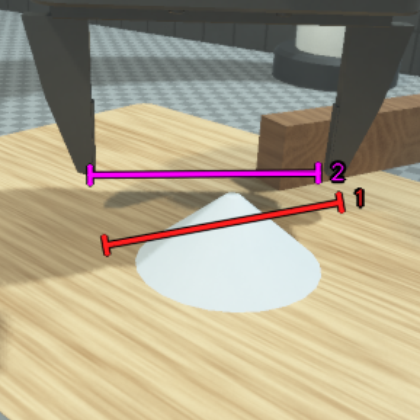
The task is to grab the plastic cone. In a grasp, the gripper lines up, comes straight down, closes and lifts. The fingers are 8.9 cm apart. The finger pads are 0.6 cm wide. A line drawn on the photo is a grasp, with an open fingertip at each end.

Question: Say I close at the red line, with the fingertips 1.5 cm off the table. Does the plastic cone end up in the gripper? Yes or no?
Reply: No
